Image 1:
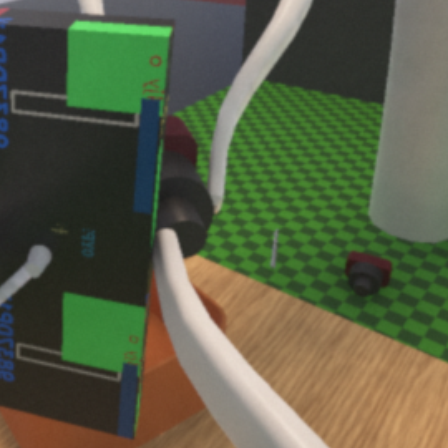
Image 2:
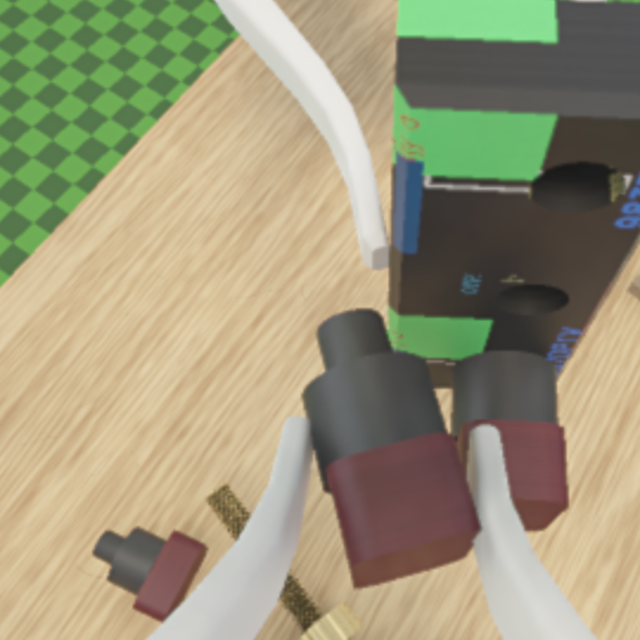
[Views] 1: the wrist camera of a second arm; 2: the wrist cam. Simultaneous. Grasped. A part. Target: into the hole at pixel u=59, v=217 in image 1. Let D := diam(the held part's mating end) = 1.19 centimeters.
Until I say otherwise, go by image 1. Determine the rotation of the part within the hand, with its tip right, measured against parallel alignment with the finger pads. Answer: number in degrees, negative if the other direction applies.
18
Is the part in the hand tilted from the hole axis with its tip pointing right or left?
right
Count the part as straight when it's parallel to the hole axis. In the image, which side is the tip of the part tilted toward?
Right
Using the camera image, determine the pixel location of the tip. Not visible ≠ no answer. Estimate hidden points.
(183, 240)
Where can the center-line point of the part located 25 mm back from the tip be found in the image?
(162, 188)
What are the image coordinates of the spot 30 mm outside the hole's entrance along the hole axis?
(85, 164)
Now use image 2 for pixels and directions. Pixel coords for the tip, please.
(348, 323)
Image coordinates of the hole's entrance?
(531, 300)
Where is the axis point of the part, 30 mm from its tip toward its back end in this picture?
(395, 496)
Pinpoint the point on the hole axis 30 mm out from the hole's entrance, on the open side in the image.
(538, 480)
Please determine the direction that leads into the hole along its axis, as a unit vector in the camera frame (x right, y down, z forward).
[0.05, -0.89, 0.46]
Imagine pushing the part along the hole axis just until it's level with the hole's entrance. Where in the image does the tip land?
(350, 300)
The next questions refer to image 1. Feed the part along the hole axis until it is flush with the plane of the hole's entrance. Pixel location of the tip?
(182, 250)
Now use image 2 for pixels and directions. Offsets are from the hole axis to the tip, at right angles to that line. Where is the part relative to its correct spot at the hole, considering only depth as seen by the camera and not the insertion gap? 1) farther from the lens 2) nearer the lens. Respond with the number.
1
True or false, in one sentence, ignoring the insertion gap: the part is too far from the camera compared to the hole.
True, it is too far from the camera.
